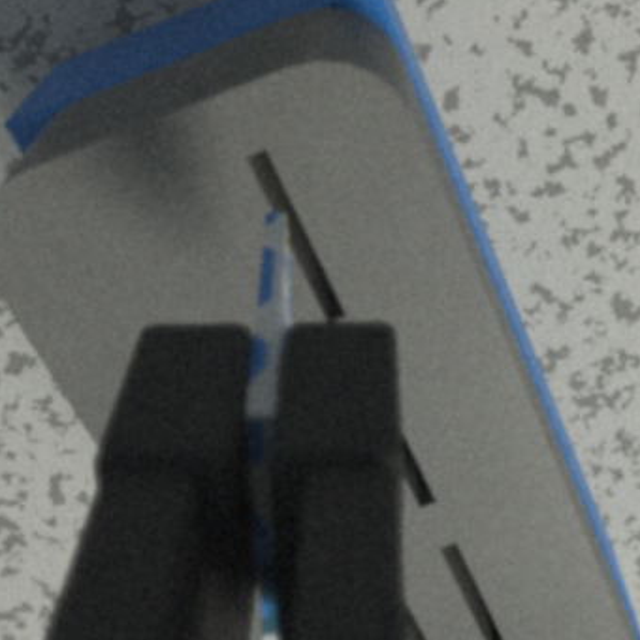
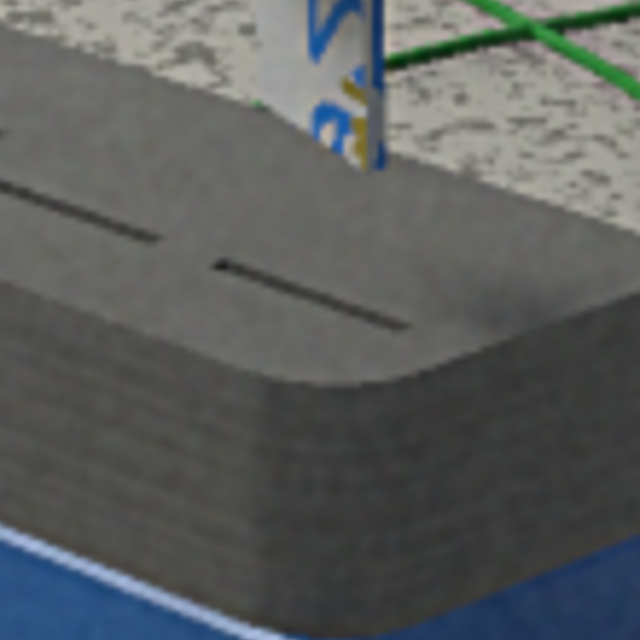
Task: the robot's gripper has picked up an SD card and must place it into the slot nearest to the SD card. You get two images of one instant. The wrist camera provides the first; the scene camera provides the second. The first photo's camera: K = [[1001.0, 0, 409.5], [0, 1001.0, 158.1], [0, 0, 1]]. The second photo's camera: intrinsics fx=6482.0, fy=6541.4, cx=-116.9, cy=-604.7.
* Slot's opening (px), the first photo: [298, 239]
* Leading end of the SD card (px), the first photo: [280, 311]
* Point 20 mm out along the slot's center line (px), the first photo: [290, 329]
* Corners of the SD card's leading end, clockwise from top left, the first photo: [266, 212], [286, 211], [294, 401], [275, 402]
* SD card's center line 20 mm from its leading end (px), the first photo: [273, 436]
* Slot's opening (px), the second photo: [310, 295]
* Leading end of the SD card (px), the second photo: [321, 135]
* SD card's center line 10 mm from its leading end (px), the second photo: [319, 32]
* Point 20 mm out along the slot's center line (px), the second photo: [313, 91]
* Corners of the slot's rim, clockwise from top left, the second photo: [207, 265], [226, 259], [415, 325], [396, 332]
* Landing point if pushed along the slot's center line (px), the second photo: [319, 291]
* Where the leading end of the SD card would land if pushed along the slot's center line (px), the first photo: [288, 244]
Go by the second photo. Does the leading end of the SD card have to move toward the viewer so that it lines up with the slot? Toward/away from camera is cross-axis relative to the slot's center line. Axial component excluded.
Yes
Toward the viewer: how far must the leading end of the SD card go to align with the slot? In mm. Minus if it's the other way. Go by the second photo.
+1
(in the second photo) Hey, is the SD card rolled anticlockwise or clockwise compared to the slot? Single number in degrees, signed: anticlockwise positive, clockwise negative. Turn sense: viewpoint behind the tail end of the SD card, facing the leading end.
-21.9
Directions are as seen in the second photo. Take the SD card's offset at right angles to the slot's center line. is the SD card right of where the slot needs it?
yes
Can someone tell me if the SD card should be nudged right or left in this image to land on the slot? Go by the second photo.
It should be nudged left.
